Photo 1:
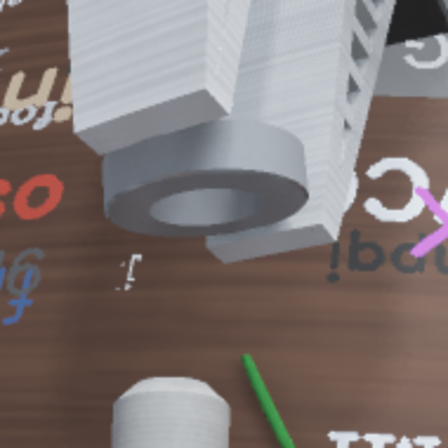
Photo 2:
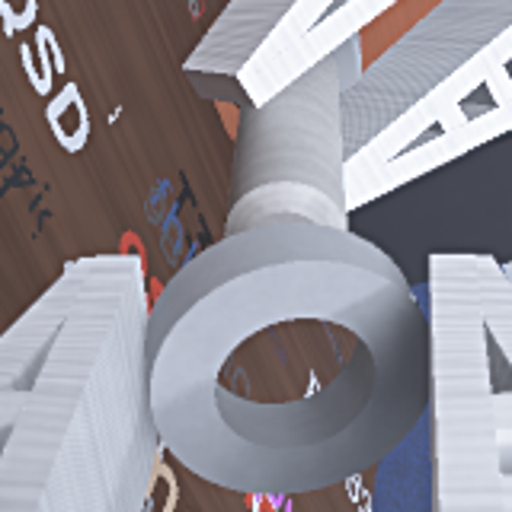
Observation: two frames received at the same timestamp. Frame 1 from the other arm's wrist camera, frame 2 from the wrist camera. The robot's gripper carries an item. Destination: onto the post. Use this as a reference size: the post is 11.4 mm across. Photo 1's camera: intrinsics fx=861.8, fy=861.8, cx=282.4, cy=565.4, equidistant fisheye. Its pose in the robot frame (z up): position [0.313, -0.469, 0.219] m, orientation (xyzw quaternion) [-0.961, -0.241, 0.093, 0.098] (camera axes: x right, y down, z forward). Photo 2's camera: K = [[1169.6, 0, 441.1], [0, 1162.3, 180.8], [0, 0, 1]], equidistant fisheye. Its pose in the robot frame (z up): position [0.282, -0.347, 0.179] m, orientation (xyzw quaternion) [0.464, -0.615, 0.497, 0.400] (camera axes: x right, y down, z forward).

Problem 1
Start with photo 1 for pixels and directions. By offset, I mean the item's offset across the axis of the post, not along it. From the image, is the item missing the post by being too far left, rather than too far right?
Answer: No

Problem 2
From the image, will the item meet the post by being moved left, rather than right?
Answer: Yes

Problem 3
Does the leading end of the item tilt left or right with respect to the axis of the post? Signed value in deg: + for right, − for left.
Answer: +6

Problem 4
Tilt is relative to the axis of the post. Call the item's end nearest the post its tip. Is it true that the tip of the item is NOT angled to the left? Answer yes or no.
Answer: yes

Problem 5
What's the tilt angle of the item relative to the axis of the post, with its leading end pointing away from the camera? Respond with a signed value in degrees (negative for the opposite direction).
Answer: +10

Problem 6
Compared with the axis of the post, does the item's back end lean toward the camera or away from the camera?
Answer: Toward
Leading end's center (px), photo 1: (206, 208)
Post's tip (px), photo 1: (172, 387)
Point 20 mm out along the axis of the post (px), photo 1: (181, 208)
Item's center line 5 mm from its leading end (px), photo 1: (203, 164)
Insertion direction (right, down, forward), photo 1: [-0.01, 1.00, -0.09]
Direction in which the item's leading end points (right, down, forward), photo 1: [0.08, 0.99, 0.10]
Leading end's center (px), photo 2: (281, 342)
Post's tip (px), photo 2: (285, 247)
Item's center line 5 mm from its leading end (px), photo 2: (294, 381)
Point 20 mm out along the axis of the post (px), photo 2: (283, 382)
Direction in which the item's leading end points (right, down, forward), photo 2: [-0.30, -0.45, 0.84]
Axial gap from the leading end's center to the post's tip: 19.2 mm
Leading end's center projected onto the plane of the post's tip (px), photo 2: (284, 216)
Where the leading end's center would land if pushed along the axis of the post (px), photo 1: (199, 383)

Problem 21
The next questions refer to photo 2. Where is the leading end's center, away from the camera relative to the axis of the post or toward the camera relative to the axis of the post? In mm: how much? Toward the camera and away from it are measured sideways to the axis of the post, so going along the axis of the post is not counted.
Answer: 3.2 mm toward

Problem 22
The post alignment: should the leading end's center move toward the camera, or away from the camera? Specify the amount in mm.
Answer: 3.2 mm away
